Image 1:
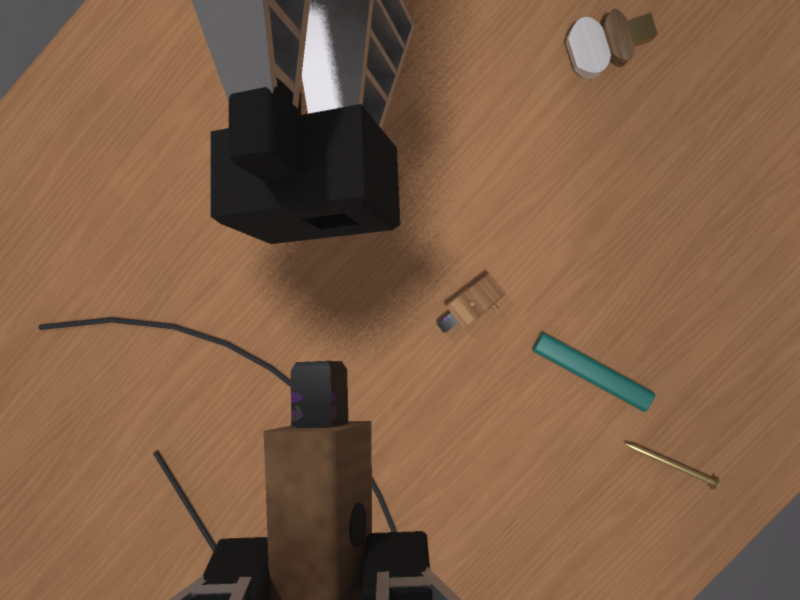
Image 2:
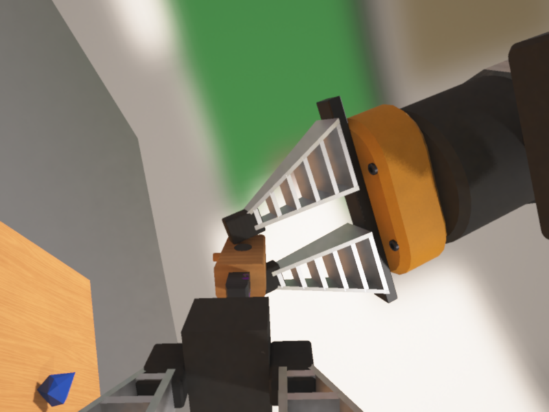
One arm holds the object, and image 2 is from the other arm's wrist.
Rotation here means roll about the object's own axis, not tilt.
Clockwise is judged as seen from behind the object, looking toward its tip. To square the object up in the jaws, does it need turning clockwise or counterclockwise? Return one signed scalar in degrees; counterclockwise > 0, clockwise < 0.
-17
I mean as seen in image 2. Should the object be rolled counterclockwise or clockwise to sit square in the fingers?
counterclockwise
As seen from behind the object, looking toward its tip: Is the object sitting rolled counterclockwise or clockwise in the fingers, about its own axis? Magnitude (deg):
17° counterclockwise
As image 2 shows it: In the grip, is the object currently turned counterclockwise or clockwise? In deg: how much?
17° clockwise
